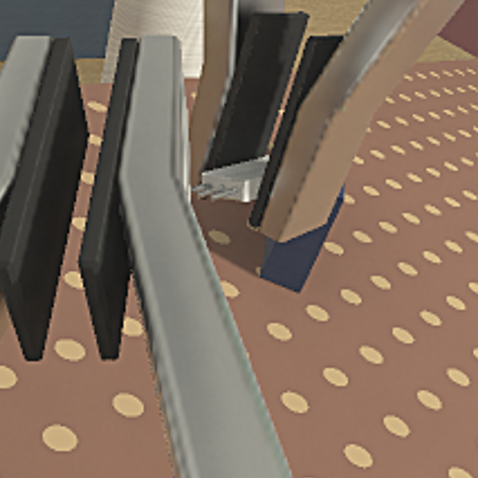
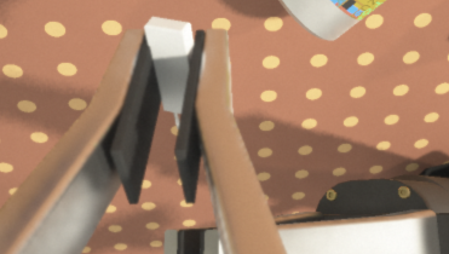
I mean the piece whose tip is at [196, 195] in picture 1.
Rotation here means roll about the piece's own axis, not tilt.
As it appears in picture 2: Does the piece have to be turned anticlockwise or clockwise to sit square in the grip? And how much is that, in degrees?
Anticlockwise, 16°
